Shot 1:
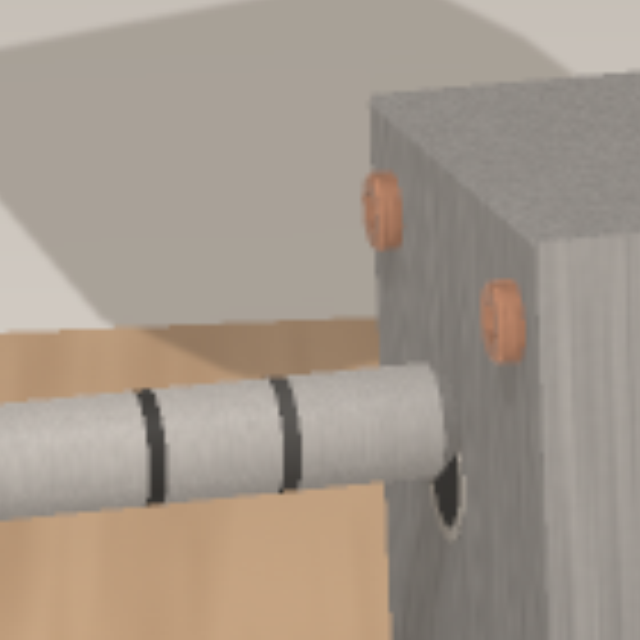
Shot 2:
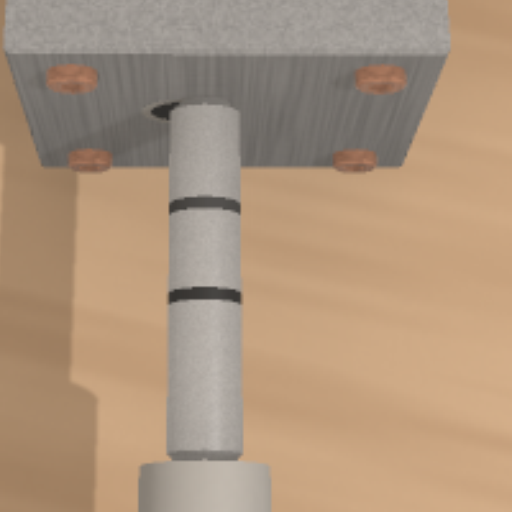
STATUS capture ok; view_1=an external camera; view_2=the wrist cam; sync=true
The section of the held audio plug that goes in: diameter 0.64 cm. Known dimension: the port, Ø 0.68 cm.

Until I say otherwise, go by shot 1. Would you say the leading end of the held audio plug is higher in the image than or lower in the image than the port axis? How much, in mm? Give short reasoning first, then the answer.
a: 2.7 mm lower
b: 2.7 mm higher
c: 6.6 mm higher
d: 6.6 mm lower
Tip at (447, 418), port at (444, 467)
Gap along the axis ≈ 0.2 mm
Pushed straight in, it lands at (449, 417)
Its miss has a component of 48.9 px toward the top of the picture
Scale that way ≈ 18.03 px/mm
Offset = 48.9 / 18.03 = 2.7 mm
Answer: b

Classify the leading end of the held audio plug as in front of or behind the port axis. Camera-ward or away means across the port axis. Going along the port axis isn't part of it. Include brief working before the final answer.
Shot 1: tip at (447, 418), port at (444, 467)
Shot 2: tip at (204, 103), port at (186, 111)
Let g be the gap along the axis, d the offset away from shot 1's camera, and s the offset downward in shot 1
s ≈ -2.7 mm
In shot 1 it looks -0.4 mm out along the axis: 0.97 g + 0.23 d = -0.4
In shot 2 it looks 1.6 mm across the axis (right is positive): -0.96 d + 0.28 s = 1.6
Solving: g = 0.2 mm, d = -2.5 mm
Answer: in front

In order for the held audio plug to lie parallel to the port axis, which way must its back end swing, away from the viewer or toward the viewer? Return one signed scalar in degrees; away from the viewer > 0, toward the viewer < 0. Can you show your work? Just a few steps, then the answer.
If it were straight, the held audio plug would be seen about 77° from end-on
It's seen about 77° from end-on
Its back end leans 77 - 77 = 0°
Answer: 0
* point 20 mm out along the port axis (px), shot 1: (92, 503)
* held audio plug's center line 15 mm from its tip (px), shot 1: (181, 444)
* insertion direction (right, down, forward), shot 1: [0.96, -0.11, 0.26]
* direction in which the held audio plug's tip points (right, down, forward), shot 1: [0.96, -0.11, 0.26]
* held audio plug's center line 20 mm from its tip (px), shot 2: (204, 336)
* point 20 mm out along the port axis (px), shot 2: (185, 341)
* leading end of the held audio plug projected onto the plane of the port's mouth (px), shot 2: (204, 101)

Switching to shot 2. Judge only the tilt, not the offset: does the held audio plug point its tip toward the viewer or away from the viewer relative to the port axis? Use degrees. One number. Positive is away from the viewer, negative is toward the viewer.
0

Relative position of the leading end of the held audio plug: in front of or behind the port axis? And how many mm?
3.3 mm in front

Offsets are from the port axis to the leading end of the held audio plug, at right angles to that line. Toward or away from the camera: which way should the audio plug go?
Away from the camera
